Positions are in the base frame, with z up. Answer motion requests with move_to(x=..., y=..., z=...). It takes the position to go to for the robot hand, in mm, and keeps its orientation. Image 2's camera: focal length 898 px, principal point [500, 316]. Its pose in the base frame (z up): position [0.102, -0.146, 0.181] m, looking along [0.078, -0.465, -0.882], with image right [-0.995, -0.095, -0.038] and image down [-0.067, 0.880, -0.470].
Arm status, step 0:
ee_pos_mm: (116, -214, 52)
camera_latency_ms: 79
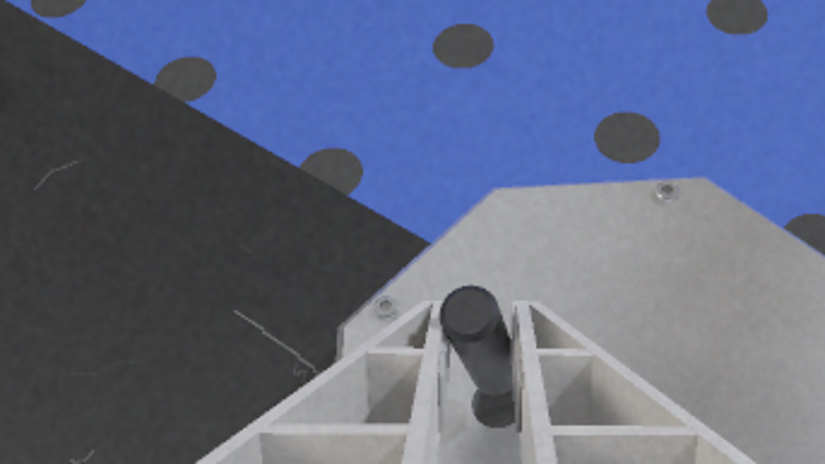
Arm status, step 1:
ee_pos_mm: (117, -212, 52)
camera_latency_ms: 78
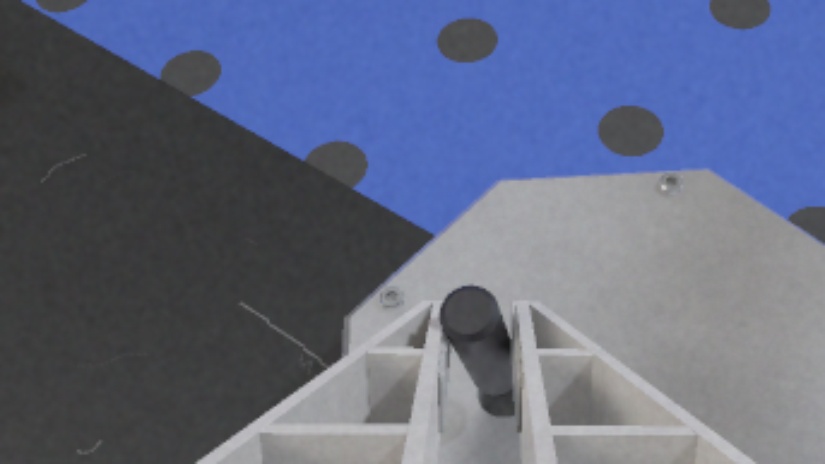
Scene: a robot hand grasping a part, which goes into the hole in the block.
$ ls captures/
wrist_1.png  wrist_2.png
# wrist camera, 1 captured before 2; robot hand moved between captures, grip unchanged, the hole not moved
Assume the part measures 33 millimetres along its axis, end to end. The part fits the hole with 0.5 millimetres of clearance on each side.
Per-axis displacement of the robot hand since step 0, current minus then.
(1, 2, 0)
